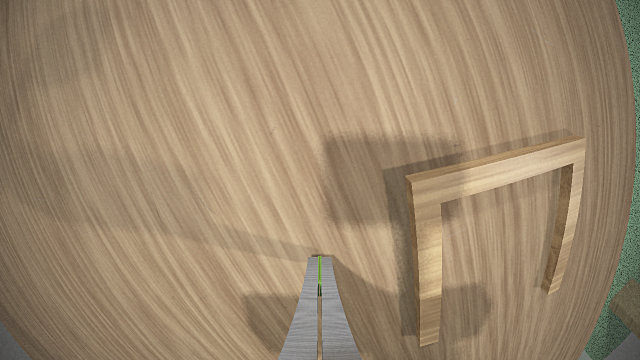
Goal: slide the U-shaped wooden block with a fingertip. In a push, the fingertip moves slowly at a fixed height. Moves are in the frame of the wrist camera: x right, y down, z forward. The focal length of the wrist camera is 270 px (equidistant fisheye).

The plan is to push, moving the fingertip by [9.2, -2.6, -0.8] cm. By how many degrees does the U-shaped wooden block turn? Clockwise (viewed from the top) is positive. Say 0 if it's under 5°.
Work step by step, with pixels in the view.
The push goes from [319, 262] to [475, 215].
In the view, it goes mostly right.
The center of mass is at [510, 227].
The push's line passes above the center of mass.
Pushing right, above the center of mass, turns it clockwise.
Answer: 9
